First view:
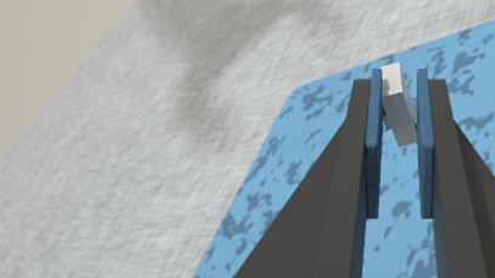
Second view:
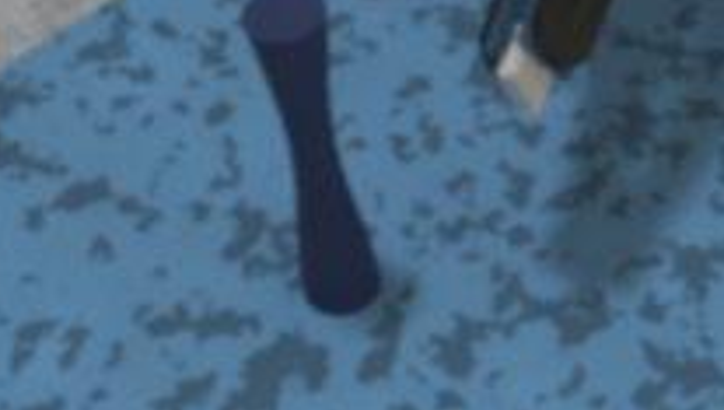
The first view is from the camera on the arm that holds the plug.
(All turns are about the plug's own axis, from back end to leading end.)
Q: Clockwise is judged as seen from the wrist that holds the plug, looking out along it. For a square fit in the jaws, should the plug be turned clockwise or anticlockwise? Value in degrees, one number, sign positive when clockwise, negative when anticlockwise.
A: 16
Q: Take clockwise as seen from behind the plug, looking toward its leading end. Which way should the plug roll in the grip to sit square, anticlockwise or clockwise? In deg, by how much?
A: clockwise, 16 degrees
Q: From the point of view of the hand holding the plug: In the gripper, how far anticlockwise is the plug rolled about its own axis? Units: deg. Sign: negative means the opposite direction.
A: 16
